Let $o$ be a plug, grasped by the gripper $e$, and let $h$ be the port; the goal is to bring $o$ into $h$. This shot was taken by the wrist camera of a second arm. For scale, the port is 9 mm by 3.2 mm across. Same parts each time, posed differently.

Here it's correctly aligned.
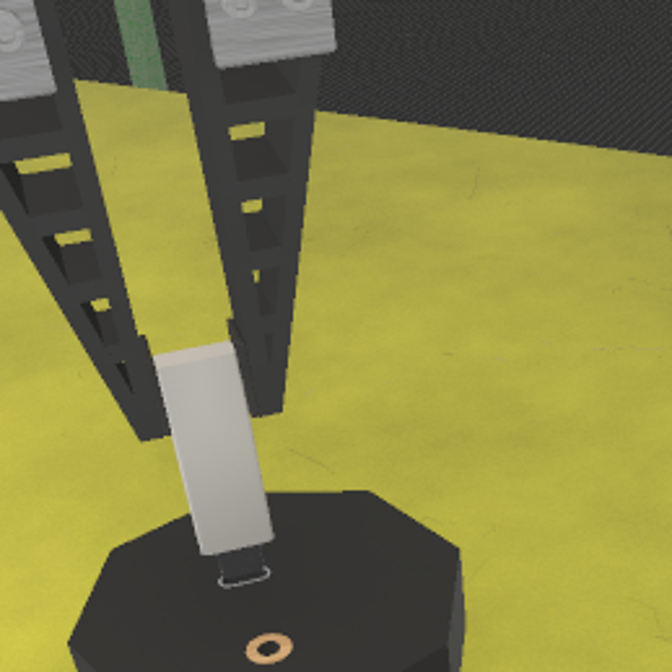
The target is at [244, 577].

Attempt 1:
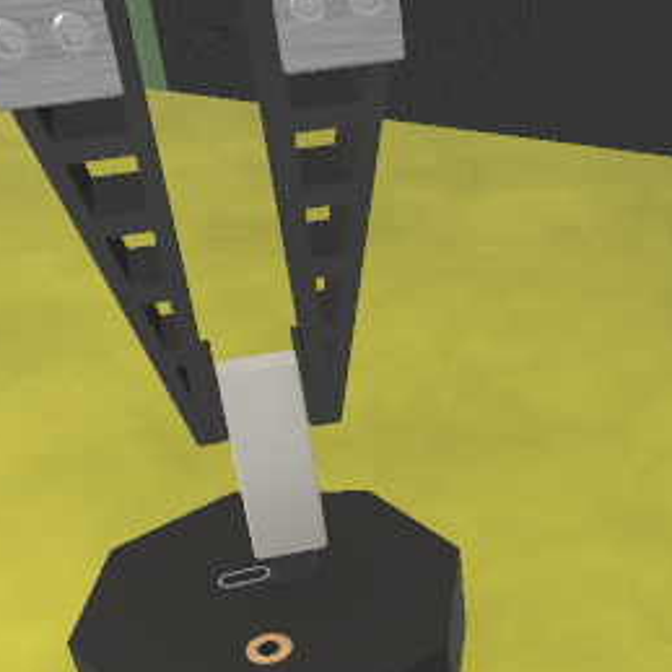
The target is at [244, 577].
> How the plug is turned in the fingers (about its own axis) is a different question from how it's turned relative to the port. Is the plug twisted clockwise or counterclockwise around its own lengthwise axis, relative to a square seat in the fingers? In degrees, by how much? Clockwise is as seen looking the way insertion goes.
0 degrees

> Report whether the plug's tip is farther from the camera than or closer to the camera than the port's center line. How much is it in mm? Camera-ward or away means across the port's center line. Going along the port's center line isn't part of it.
Closer, 3 mm

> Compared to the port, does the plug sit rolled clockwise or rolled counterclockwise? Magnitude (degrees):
Clockwise, 5 degrees

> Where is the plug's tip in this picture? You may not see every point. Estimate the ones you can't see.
[295, 575]

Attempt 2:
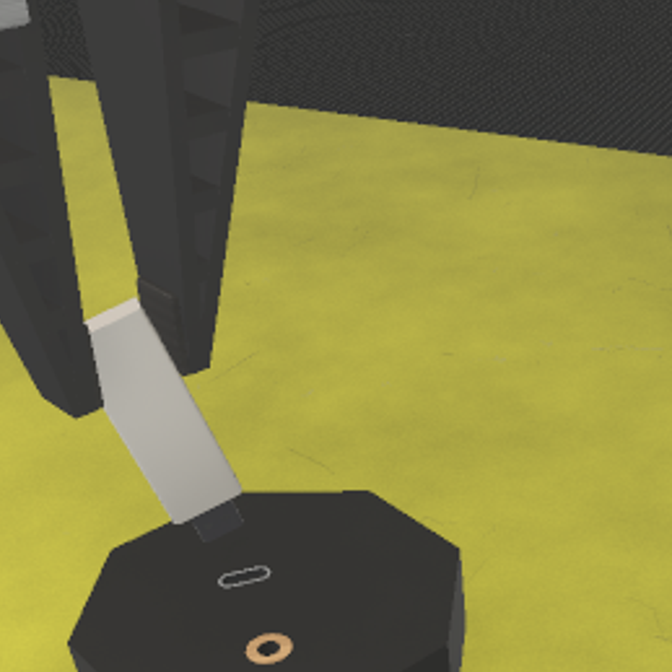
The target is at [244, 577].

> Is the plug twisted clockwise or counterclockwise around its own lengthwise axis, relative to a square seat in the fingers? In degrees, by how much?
Clockwise, 25 degrees

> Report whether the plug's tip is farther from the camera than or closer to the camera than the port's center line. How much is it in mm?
Closer, 2 mm

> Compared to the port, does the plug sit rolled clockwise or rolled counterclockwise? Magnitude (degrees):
Counterclockwise, 2 degrees

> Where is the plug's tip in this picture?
[223, 531]
